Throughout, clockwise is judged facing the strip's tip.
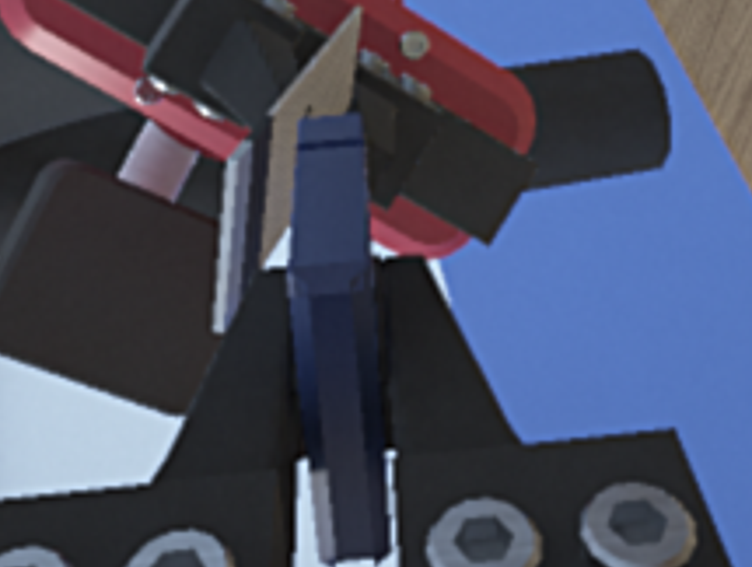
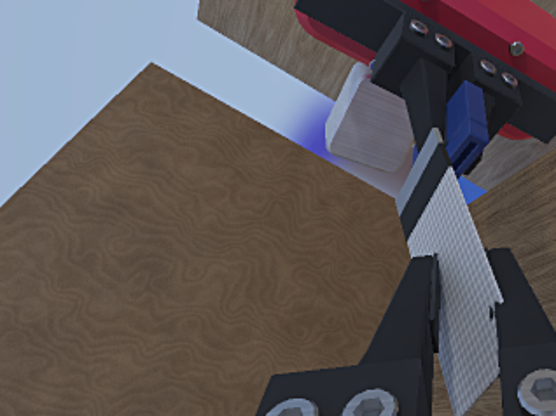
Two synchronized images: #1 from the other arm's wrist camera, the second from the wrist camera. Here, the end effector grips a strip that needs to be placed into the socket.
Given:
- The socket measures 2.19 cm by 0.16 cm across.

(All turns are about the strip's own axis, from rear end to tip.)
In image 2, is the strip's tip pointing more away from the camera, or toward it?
away
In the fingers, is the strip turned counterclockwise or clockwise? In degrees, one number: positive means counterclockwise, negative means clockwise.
29
